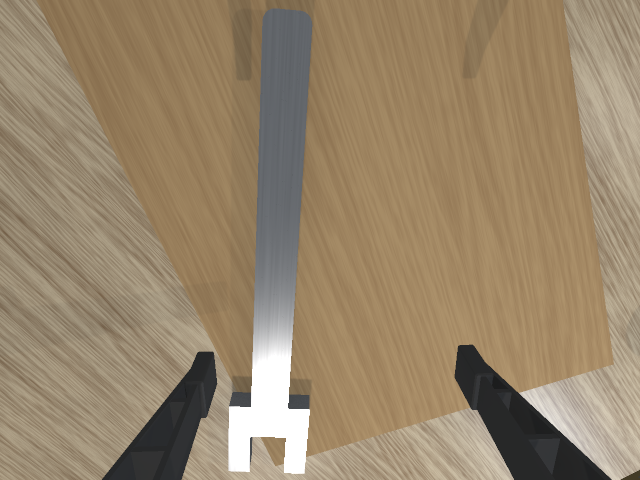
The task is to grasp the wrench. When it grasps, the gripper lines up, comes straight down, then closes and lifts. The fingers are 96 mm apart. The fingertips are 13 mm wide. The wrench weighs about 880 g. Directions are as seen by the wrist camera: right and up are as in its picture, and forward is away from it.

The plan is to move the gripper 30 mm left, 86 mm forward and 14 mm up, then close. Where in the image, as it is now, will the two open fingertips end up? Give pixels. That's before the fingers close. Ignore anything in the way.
(201, 301) and (360, 297)

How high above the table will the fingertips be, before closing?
11 mm

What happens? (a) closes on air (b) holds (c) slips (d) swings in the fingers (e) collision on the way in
b

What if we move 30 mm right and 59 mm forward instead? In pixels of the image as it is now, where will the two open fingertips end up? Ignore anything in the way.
(299, 334) and (476, 329)

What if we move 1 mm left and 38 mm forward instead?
(234, 343) and (429, 339)

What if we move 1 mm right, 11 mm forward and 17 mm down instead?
(223, 400) and (448, 393)

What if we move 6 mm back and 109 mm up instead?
(212, 88) and (460, 86)
